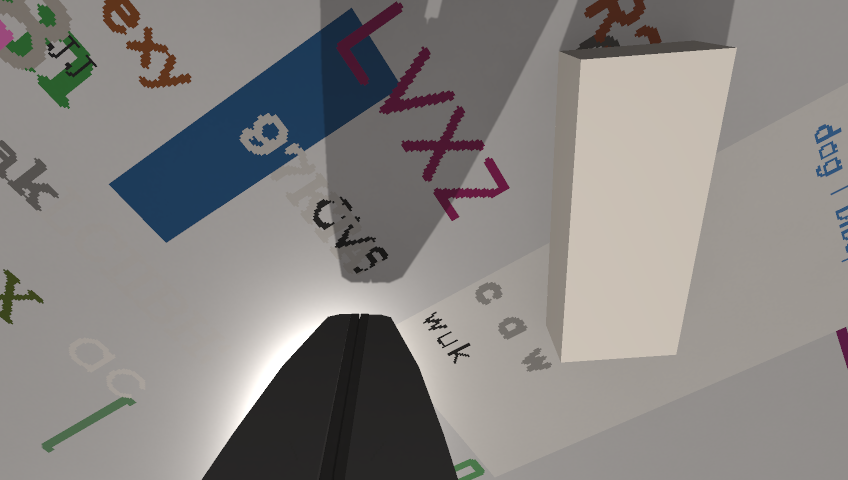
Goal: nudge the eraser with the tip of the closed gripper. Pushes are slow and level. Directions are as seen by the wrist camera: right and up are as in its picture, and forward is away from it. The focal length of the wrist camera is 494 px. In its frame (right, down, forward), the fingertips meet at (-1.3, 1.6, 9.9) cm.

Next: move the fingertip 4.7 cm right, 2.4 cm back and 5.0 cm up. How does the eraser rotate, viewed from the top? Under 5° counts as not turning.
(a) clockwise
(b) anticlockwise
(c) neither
a

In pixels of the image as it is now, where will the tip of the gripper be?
(646, 16)

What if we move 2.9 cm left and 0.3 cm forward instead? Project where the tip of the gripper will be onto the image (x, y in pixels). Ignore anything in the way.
(221, 318)
